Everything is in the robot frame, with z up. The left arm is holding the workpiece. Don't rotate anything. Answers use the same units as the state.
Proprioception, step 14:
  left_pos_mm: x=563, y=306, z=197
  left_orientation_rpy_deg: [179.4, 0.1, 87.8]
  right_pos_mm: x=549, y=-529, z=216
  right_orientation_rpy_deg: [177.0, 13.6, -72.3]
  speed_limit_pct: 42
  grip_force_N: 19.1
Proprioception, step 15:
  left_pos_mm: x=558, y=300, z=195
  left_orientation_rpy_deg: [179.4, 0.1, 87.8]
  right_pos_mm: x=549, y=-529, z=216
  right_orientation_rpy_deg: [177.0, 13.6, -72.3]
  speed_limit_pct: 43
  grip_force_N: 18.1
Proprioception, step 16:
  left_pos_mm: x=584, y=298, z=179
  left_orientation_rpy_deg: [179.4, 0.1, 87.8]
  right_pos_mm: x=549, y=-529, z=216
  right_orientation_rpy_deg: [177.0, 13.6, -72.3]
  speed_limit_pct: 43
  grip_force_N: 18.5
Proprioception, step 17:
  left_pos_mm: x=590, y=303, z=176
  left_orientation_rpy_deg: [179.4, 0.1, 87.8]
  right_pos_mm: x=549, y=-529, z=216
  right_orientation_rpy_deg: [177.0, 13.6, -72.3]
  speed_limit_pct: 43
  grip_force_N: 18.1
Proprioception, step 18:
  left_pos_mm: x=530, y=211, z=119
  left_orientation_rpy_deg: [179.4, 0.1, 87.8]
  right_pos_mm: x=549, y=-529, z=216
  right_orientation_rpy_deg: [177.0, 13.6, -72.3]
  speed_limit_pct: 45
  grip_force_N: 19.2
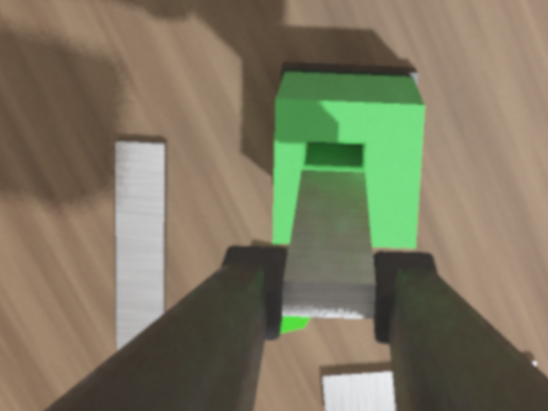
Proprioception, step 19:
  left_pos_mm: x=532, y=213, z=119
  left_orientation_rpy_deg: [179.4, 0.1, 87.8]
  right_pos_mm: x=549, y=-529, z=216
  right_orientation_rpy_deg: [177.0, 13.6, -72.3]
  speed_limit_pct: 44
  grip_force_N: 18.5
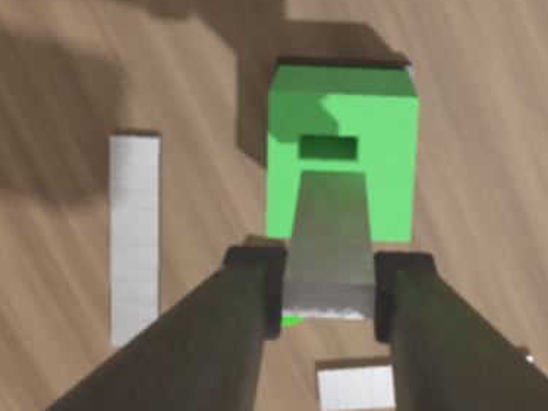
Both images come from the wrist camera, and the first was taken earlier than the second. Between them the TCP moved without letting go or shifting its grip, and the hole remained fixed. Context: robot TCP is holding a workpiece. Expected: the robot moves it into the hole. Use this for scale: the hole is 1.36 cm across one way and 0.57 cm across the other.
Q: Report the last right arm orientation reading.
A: [177.0, 13.6, -72.3]
